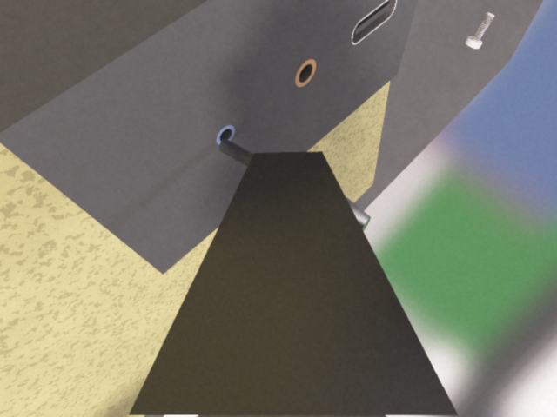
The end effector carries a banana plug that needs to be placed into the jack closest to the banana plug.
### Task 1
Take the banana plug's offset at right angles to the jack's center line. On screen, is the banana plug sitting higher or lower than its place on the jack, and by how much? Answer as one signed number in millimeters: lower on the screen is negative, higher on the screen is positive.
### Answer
-2.6 mm

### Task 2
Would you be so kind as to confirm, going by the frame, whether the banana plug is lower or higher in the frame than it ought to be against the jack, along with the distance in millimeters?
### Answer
Lower, 2.6 mm

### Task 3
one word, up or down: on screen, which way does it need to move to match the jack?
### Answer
up

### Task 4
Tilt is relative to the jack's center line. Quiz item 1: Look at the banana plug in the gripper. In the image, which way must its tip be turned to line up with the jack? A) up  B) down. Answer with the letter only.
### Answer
A

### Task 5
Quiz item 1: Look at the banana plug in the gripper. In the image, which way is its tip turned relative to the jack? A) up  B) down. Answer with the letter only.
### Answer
B
